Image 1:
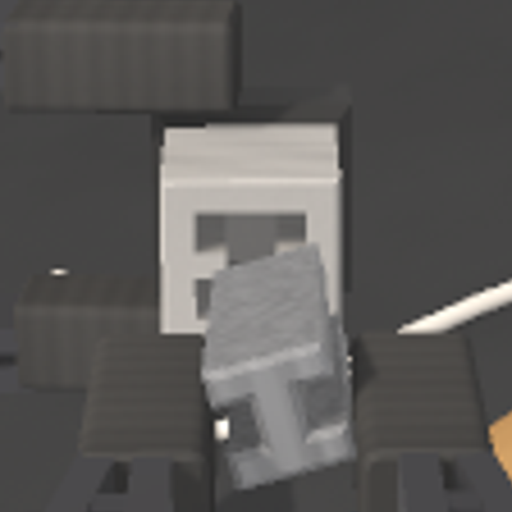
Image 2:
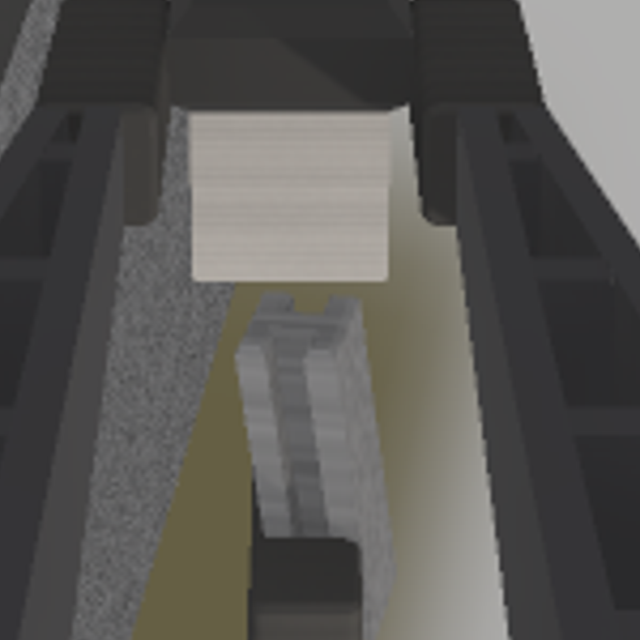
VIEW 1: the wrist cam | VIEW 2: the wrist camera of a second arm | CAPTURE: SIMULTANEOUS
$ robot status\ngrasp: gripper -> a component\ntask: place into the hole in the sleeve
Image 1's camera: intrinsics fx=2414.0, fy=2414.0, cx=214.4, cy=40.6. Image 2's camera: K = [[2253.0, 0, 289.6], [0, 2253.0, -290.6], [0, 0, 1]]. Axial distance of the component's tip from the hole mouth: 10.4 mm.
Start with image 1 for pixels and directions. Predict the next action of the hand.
Tilt the component's tail end 7° away from the camera, pivoting on its tip. Twist it 16° clockwise, as seen from its tail end. Shift the component 2.4 mm left and 0.6 mm away from the camera. Then push it straight in.
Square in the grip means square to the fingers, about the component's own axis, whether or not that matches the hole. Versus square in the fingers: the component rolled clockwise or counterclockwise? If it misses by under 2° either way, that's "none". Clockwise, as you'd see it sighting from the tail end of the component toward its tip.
counterclockwise
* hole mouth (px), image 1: (250, 266)
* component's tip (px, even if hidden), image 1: (280, 305)
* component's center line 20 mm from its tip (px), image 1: (280, 376)
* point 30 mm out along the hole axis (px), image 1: (247, 415)
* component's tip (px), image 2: (297, 320)
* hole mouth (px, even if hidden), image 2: (290, 228)
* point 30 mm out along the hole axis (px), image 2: (290, 531)
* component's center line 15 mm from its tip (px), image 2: (319, 467)
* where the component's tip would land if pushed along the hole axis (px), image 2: (297, 212)
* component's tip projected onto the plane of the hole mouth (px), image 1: (279, 259)
